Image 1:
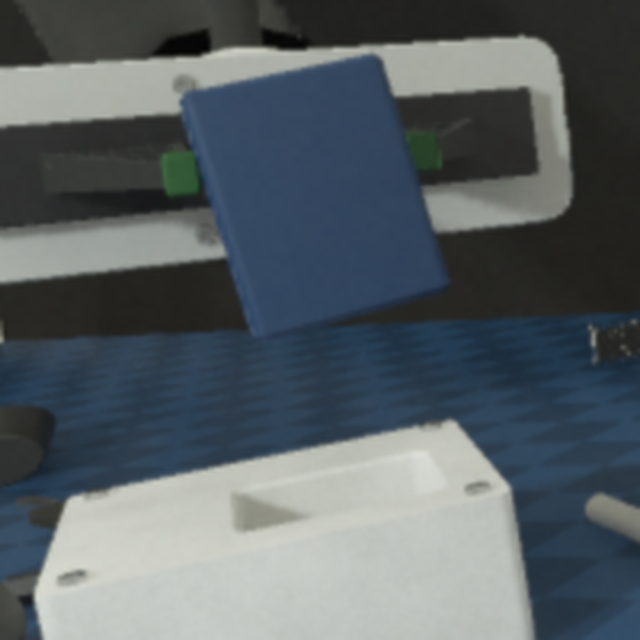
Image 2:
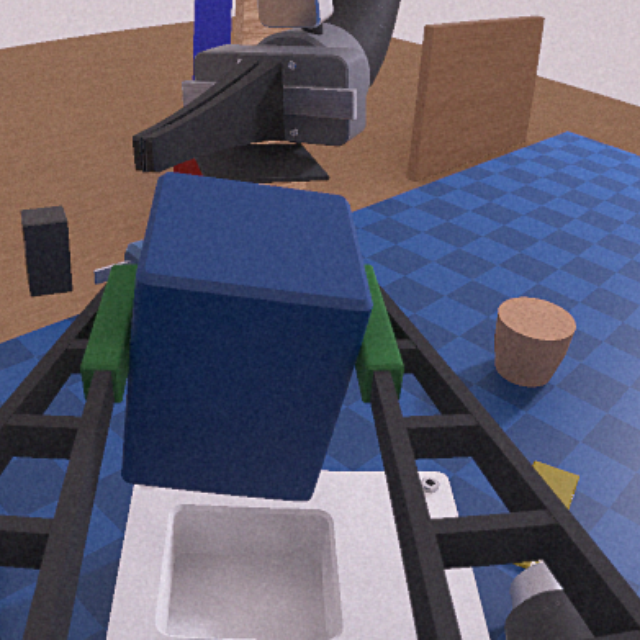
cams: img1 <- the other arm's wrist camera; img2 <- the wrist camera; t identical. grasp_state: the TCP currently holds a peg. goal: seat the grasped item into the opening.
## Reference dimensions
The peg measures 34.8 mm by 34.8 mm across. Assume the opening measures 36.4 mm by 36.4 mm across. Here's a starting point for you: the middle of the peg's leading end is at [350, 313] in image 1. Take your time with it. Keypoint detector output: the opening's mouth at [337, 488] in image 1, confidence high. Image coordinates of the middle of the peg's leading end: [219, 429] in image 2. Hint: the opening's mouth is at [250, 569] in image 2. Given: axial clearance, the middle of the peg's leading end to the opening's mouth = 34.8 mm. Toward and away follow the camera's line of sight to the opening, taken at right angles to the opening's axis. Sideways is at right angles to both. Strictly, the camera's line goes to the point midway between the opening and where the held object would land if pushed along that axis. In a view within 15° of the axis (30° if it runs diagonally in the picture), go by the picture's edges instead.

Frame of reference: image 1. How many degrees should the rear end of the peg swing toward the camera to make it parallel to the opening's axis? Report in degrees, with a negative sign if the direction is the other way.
+5
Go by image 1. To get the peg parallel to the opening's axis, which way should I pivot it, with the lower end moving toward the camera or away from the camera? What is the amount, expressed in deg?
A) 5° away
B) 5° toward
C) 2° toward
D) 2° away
A
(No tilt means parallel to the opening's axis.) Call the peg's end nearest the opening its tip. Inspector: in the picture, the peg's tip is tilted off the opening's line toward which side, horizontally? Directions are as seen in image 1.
Right
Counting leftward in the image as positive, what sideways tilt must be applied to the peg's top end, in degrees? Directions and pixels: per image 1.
-7°
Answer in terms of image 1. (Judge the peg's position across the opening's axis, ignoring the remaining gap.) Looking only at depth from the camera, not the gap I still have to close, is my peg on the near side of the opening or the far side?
It's on the near side.
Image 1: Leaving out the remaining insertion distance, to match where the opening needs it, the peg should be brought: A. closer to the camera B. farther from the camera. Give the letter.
B
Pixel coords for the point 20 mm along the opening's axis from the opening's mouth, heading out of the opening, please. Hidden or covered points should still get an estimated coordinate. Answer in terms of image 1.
[319, 390]
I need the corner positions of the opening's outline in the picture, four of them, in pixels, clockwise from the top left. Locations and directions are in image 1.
[235, 489], [421, 450], [445, 487], [239, 532]
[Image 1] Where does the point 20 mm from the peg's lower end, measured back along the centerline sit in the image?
[318, 213]
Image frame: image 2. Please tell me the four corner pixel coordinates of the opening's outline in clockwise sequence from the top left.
[173, 506], [328, 512], [339, 638], [158, 631]
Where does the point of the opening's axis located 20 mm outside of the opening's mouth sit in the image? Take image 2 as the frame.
[254, 507]
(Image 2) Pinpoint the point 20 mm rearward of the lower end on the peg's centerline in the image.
[233, 352]
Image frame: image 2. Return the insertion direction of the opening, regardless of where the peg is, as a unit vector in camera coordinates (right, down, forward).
[-0.04, 0.89, 0.45]
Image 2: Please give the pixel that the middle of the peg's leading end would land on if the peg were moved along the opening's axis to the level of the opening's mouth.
[216, 545]
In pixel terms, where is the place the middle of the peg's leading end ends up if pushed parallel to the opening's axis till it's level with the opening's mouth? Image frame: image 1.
[381, 486]
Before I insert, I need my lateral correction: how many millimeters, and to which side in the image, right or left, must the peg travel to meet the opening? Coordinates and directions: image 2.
7.7 mm, right
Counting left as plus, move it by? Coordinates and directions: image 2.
-7.7 mm
